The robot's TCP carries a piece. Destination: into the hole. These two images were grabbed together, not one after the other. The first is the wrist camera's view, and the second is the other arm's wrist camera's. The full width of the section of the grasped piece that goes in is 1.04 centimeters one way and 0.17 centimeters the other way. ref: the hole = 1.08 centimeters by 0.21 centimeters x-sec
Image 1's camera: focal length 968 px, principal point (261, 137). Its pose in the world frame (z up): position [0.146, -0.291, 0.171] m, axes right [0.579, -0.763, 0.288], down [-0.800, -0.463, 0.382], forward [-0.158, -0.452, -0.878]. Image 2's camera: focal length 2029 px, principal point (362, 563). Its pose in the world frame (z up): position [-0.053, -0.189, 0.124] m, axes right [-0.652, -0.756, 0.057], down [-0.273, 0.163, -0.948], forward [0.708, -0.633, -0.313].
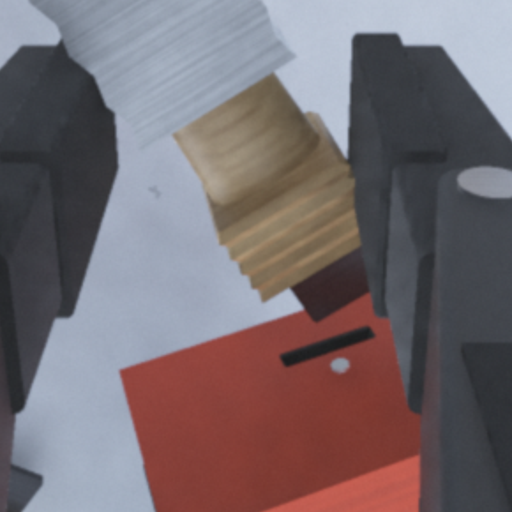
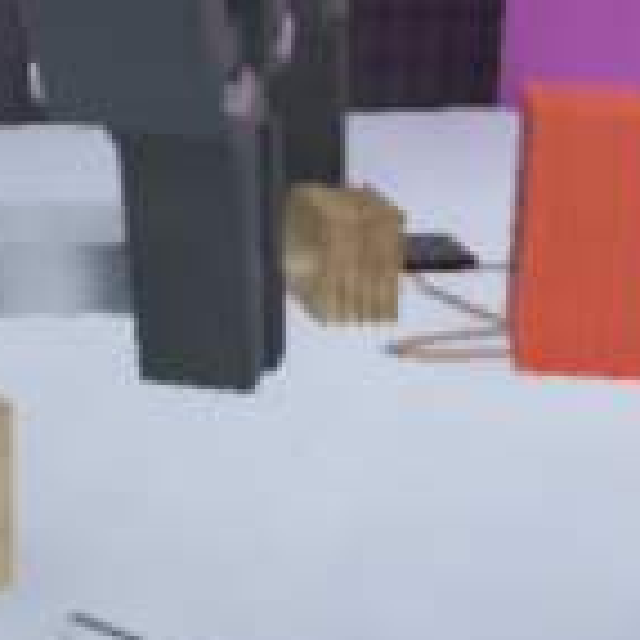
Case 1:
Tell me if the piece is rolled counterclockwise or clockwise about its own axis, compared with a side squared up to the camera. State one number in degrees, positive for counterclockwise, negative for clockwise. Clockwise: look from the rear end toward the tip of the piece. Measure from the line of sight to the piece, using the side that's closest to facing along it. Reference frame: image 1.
-5
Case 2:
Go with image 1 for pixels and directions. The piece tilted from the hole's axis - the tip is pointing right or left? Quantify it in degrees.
right, 20°
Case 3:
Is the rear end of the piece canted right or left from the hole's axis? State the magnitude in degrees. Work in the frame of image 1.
left, 20°
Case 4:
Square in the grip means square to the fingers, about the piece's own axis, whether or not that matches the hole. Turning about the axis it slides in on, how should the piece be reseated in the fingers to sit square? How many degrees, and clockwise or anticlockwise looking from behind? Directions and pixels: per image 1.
13 degrees clockwise
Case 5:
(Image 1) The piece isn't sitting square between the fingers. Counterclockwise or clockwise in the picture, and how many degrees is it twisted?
Counterclockwise, 13°
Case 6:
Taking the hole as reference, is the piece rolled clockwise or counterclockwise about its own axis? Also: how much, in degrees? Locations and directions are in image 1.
clockwise, 6°
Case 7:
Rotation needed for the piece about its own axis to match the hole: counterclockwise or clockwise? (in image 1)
counterclockwise
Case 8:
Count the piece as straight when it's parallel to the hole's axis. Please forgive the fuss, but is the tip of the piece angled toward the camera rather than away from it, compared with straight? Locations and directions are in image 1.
No
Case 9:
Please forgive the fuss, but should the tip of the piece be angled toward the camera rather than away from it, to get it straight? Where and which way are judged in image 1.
Yes
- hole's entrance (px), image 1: (327, 345)
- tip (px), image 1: (352, 296)
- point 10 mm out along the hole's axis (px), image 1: (315, 274)
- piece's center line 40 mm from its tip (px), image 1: (164, 16)
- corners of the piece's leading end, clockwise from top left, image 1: (313, 314), (388, 270), (392, 278), (317, 323)
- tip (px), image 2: (463, 252)
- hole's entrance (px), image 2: (512, 262)
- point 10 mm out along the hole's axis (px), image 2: (427, 257)
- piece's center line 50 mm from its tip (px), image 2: (45, 258)
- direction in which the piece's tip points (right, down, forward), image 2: [0.95, -0.06, 0.31]
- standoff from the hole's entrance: 5.7 mm
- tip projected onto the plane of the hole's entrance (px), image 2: (511, 255)
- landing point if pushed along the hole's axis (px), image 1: (358, 337)
